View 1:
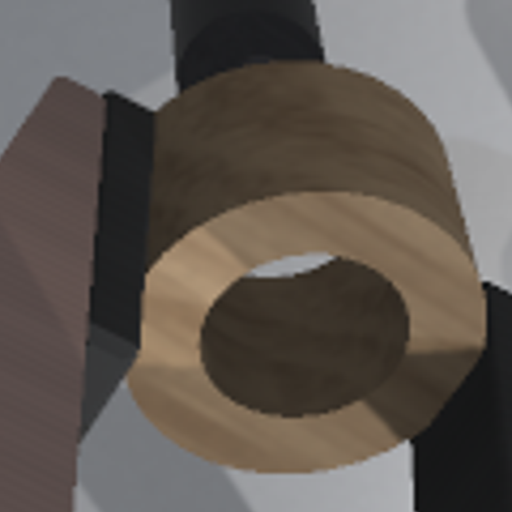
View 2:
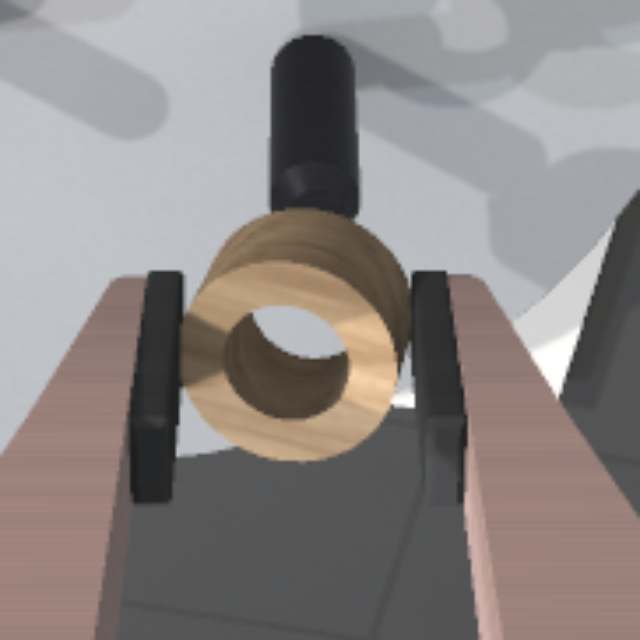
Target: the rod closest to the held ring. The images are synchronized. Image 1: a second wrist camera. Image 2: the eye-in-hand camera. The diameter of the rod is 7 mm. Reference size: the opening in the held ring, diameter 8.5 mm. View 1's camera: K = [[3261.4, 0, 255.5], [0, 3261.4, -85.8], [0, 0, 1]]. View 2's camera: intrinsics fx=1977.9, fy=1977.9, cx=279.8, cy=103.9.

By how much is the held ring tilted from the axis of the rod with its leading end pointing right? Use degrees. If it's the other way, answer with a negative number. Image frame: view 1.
-2
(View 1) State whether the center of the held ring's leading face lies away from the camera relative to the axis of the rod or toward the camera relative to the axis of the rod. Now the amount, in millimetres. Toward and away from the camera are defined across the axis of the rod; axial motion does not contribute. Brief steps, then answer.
View 1: leading end at (277, 198), rod at (254, 94)
View 2: leading end at (309, 303), rod at (315, 212)
Let g be the gap along the axis, d the offset away from view 1's camera, and s the offset to the right in view 1
s ≈ 0.4 mm
In view 1 it looks 4.5 mm out along the axis: 0.38 g + 0.93 d = 4.5
In view 2 it looks 6.4 mm out along the axis: 0.57 g - 0.66 d + 0.49 s = 6.4
Solving: g = 11.2 mm, d = 0.3 mm
Answer: away, 0.3 mm
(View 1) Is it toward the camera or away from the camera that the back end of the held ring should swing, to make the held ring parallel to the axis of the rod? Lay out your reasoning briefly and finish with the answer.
If it were straight, the held ring would be seen about 24° from end-on
It's seen about 39° from end-on
Its back end leans 39 - 24 = 15° away from the camera, so its leading end points toward the camera
Answer: toward
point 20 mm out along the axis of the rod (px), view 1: (280, 284)
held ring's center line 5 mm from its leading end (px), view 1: (292, 274)
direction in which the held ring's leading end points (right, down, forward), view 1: [-0.12, -0.55, 0.83]
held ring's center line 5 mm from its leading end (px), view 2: (296, 336)
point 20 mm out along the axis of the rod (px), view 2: (317, 385)
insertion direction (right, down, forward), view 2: [0.01, -0.52, 0.85]
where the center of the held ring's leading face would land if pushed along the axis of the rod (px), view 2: (308, 212)
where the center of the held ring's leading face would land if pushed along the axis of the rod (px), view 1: (263, 98)
